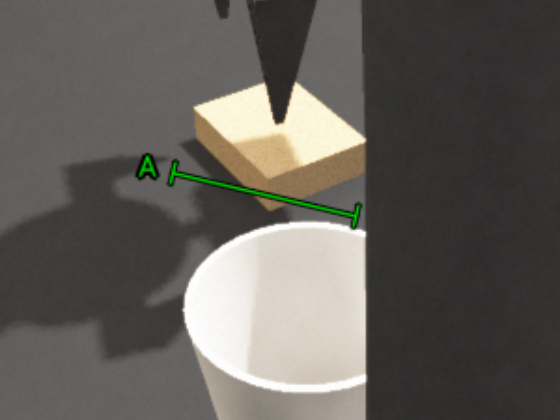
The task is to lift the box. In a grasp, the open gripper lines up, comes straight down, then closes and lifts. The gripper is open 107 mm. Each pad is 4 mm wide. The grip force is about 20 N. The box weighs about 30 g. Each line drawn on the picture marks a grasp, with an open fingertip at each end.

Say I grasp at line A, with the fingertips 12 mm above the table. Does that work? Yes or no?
No
